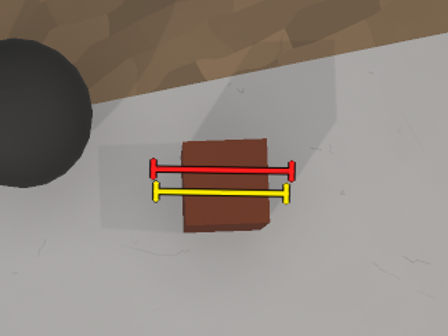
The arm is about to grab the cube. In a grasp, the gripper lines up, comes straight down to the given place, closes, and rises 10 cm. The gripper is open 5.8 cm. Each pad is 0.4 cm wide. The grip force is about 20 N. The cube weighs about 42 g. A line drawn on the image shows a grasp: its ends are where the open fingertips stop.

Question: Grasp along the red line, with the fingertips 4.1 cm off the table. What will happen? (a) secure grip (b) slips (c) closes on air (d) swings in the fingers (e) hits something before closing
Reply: c
